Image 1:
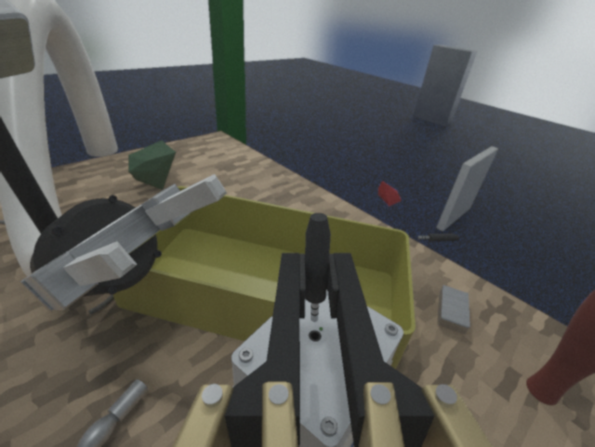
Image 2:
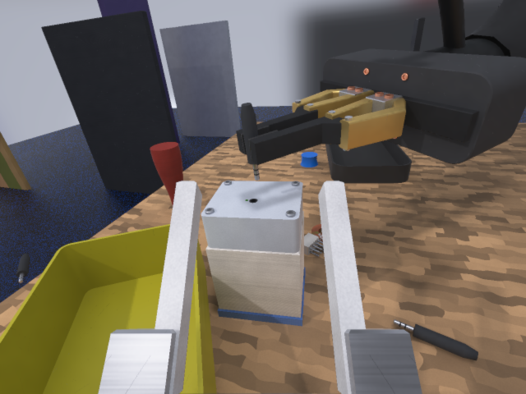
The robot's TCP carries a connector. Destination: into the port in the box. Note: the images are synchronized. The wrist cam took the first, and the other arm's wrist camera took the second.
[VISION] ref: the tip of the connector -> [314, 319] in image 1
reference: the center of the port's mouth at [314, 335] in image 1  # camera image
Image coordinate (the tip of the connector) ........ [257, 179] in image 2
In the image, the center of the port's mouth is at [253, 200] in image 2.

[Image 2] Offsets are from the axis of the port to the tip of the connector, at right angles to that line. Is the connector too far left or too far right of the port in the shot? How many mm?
Right, 4 mm

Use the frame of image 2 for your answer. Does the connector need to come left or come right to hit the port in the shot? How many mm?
Left, 4 mm

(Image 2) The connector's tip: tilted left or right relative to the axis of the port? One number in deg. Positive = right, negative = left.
+2.6

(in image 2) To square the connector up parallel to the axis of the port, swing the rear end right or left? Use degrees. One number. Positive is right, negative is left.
+2.6

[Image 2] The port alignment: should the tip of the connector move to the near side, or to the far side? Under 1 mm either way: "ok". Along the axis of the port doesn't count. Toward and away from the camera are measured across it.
ok

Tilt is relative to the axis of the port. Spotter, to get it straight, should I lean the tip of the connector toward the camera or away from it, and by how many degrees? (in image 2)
Toward the camera, 5.8°

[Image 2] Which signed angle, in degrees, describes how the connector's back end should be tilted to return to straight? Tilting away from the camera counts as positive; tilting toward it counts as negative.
+5.8°

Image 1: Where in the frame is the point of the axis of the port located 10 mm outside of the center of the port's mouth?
[317, 322]

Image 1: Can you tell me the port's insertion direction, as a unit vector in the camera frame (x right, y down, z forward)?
[-0.08, 0.81, 0.58]

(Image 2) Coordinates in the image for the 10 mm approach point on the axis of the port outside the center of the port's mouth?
[252, 188]

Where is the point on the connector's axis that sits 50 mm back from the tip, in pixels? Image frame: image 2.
[246, 106]

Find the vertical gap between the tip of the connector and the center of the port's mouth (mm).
17 mm

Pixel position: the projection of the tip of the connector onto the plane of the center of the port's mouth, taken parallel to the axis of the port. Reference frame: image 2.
[259, 200]

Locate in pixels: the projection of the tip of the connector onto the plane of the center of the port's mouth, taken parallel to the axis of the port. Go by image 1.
[310, 342]

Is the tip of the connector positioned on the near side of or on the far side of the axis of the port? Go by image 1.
near side

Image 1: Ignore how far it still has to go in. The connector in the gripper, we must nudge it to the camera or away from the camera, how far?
Away from the camera, 4 mm.

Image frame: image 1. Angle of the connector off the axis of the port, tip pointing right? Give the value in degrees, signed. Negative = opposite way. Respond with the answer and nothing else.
+5.1
